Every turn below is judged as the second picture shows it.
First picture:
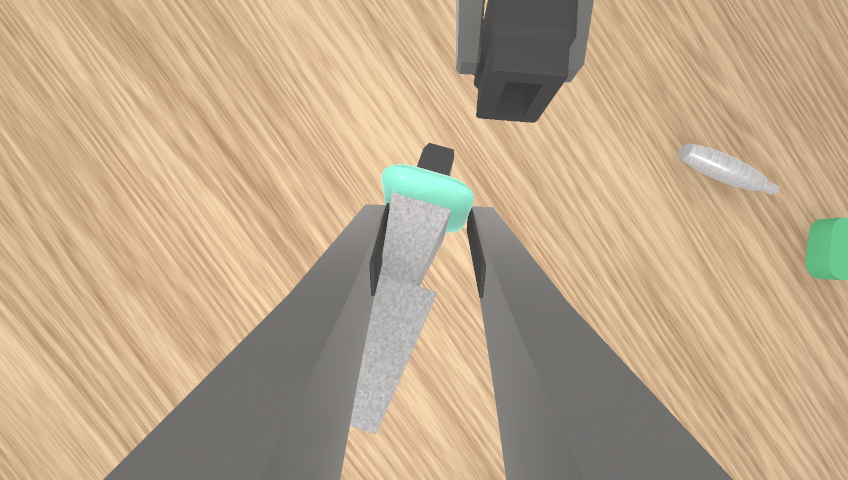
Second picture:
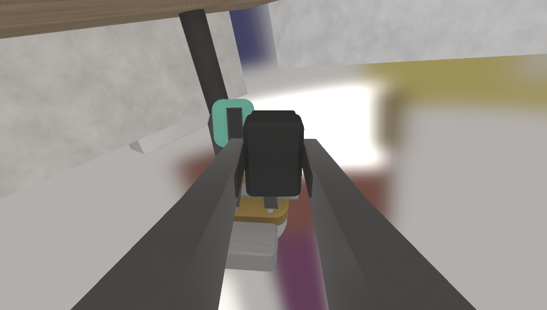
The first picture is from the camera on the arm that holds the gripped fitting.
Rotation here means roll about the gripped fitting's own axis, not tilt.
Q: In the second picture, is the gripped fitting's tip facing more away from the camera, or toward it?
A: toward
